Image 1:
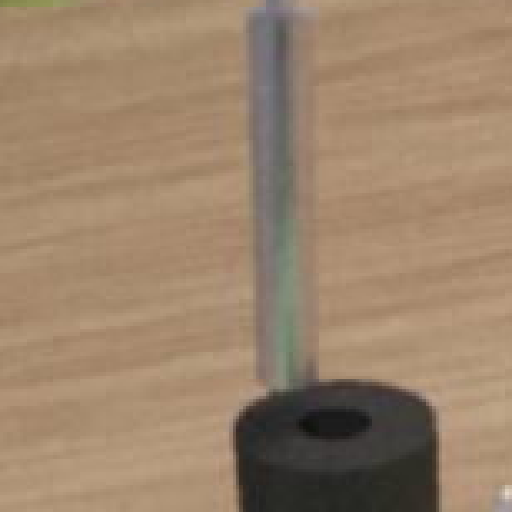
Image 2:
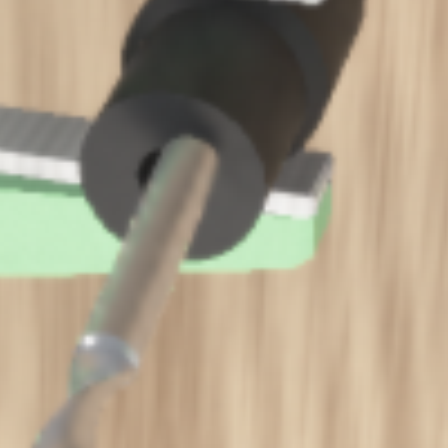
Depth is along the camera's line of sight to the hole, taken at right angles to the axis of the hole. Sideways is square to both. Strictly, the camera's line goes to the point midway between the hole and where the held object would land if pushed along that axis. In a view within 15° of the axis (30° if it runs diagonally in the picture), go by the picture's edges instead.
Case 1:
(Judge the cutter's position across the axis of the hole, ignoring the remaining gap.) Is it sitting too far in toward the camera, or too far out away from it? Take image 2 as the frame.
Too far in toward the camera

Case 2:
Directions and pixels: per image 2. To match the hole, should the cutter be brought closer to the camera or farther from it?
Farther

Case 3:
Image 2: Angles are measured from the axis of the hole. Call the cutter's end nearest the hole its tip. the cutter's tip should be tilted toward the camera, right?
no

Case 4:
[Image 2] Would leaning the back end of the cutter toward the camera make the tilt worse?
No

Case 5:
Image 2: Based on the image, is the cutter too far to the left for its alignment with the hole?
No

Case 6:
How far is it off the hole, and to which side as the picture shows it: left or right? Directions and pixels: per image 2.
0.7 mm to the right

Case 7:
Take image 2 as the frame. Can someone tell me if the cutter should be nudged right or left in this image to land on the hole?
It should be nudged left.

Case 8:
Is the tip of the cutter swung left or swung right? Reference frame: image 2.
It's swung left.

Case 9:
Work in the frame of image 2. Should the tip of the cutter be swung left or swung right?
It should be swung right.
